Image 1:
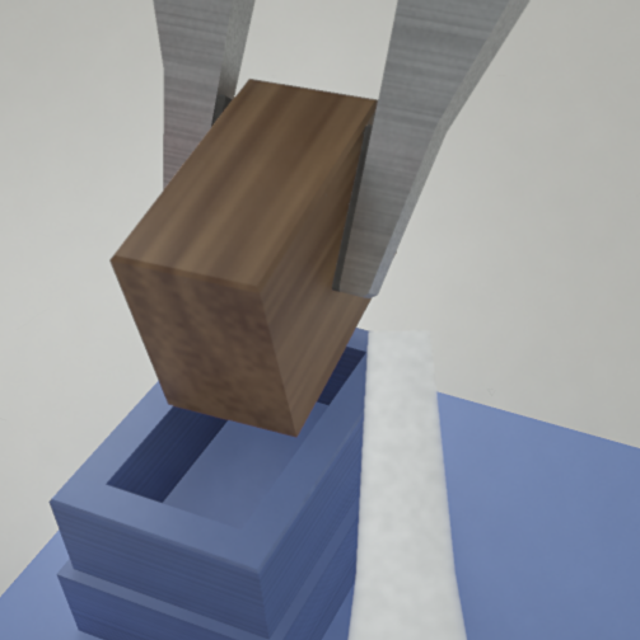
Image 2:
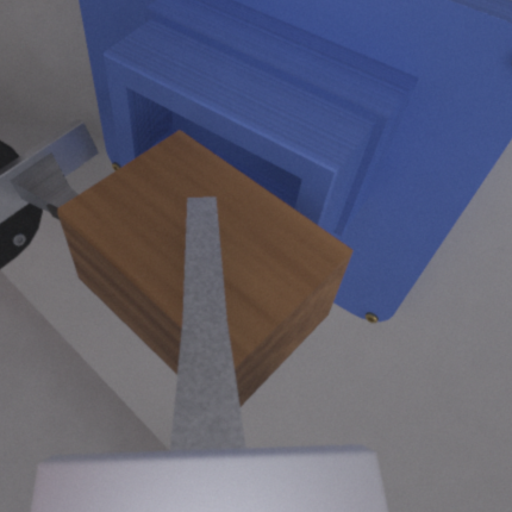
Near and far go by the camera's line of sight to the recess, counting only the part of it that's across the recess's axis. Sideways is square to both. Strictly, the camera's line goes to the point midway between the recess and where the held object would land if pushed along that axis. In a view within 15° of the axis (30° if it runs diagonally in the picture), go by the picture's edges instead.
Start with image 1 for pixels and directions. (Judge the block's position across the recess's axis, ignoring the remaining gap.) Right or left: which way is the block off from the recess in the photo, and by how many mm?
Right, 9.3 mm
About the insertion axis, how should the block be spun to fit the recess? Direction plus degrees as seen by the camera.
CW 2.0°
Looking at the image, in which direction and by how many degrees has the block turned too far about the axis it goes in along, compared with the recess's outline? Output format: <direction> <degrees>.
counterclockwise 2.0
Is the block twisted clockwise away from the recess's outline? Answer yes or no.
No
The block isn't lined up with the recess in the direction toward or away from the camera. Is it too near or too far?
Too far
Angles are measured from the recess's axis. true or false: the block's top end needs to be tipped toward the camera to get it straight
false
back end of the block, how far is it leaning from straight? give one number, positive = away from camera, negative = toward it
-7.0°
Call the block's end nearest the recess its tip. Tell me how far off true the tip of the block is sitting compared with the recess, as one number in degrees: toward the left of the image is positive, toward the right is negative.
-5.7°
